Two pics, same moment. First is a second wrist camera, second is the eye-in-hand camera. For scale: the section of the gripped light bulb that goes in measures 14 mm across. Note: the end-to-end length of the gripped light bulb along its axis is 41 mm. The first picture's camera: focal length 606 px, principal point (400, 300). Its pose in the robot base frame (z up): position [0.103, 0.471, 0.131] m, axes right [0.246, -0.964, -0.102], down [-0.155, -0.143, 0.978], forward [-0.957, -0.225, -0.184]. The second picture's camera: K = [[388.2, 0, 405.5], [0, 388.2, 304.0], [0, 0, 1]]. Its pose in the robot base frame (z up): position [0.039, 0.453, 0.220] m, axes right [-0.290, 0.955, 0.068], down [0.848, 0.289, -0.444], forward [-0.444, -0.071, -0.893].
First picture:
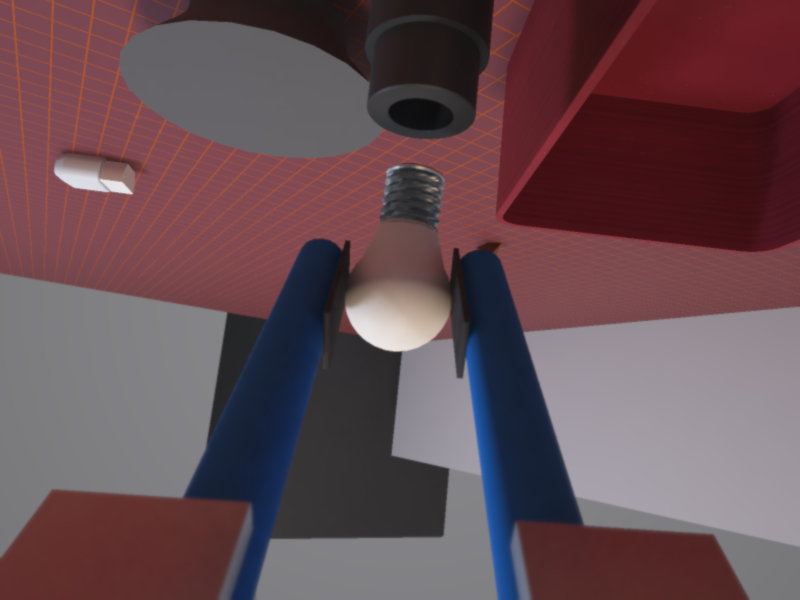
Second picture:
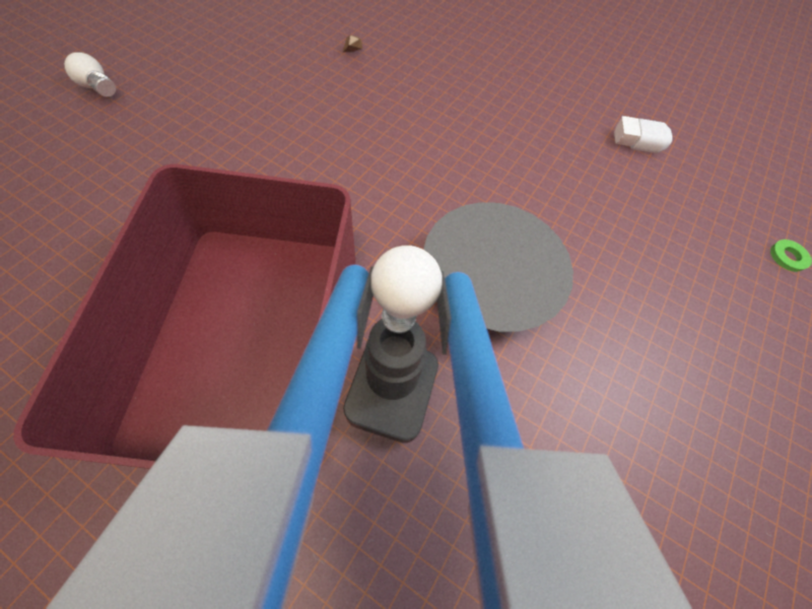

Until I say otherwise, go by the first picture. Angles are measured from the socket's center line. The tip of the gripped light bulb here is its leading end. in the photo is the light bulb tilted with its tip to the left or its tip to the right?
right

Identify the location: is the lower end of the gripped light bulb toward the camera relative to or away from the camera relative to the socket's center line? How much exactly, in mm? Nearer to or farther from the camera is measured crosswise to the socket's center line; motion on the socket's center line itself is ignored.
away, 5 mm
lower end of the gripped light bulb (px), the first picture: (416, 174)
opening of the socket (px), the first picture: (420, 115)
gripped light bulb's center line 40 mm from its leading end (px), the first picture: (391, 344)
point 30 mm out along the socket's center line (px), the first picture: (407, 242)
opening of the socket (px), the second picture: (397, 340)
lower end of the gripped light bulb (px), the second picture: (398, 317)
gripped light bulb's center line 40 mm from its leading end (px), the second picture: (410, 264)
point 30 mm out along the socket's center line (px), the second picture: (401, 310)
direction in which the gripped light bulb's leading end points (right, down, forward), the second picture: [-0.11, 0.44, 0.89]
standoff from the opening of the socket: 12 mm
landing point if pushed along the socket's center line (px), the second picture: (397, 328)
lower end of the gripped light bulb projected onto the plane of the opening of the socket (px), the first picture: (421, 126)

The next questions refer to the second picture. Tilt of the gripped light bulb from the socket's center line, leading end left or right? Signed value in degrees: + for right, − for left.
-2

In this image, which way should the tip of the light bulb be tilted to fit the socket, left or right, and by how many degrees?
Right, 2 degrees
